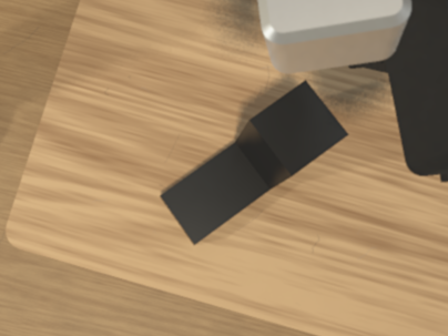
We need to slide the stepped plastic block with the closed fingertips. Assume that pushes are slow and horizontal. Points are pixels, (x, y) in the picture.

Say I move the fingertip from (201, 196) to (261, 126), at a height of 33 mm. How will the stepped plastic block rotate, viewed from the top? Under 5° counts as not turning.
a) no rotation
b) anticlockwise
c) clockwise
c
